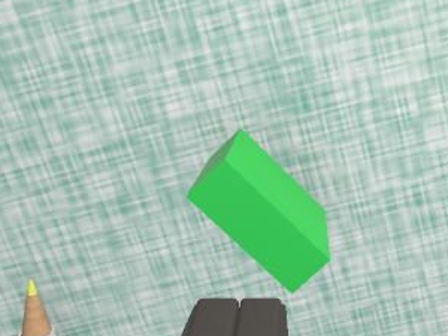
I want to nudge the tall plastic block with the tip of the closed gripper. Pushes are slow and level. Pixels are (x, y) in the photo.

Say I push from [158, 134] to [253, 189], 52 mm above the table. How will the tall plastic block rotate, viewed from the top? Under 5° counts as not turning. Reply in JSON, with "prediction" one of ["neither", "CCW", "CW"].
{"prediction": "CW"}
